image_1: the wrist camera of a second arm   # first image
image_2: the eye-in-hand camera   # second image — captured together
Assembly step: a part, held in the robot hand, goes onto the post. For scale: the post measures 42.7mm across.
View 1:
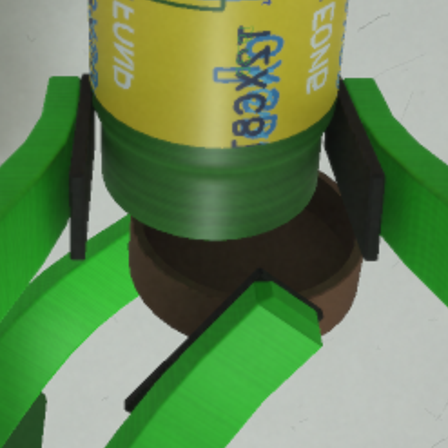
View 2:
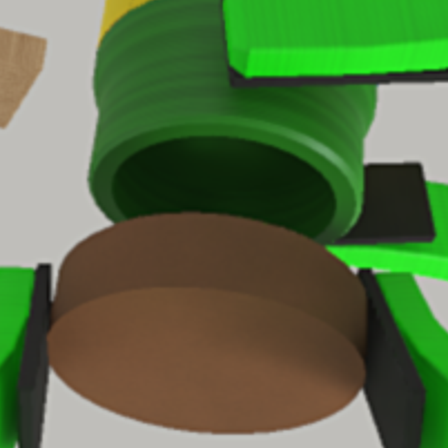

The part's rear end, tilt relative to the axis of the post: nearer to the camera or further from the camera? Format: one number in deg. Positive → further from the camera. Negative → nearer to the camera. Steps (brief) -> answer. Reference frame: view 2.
If it were straight, the part would be seen about 63° from end-on
It's seen about 61° from end-on
Its rear end leans 63 - 61 = 2° nearer to the camera, so its leading end points further from the camera
Final answer: -2

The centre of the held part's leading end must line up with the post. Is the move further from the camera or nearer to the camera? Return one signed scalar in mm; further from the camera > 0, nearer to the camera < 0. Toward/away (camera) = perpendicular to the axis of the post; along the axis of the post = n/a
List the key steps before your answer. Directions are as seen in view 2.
View 2: leading end at (211, 297), post at (223, 200)
View 1: leading end at (247, 218), post at (209, 169)
Let g be the gap along the axis, d the offset away from view 2's camera, and s the offset to the right in view 2
s ≈ -0.3 mm
In view 2 it looks 15.2 mm out along the axis: 0.85 g + 0.53 d = 15.2
In view 1 it looks 8.4 mm across the axis (right is positive): 1.0 d + 0.06 s = 8.4
Solving: g = 12.6 mm, d = 8.4 mm
Final answer: -8.4
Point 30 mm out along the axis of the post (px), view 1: (203, 281)
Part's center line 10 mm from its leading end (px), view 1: (243, 255)
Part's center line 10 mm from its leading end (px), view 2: (205, 355)
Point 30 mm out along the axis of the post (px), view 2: (205, 378)
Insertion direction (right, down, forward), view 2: [0.10, -0.84, 0.54]
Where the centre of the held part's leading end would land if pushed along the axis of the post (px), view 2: (218, 227)
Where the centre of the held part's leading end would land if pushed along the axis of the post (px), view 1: (251, 169)
